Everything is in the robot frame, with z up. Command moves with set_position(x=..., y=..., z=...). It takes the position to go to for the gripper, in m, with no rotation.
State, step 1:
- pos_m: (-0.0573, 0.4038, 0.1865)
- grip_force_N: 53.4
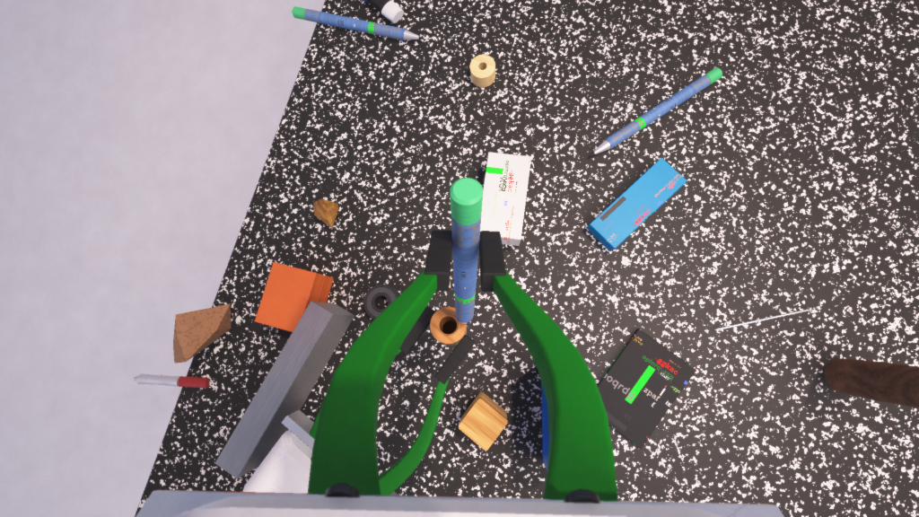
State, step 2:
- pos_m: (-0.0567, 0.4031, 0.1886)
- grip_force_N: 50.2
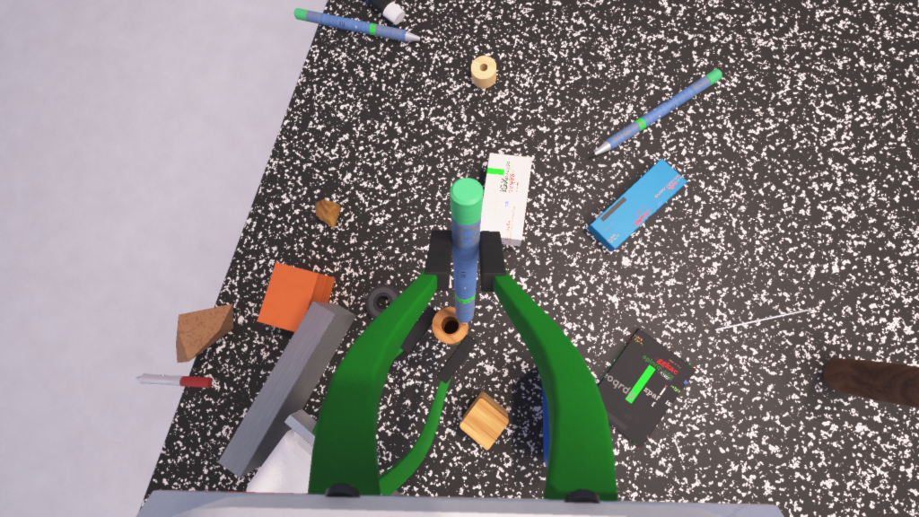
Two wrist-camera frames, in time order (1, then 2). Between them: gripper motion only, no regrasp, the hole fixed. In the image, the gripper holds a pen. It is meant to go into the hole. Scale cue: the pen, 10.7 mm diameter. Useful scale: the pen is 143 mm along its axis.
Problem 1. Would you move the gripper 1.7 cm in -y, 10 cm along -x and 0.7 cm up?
set_position(x=-0.1567, y=0.3861, z=0.1956)
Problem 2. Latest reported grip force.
50.2 N
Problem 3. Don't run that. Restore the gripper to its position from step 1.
set_position(x=-0.0573, y=0.4038, z=0.1865)
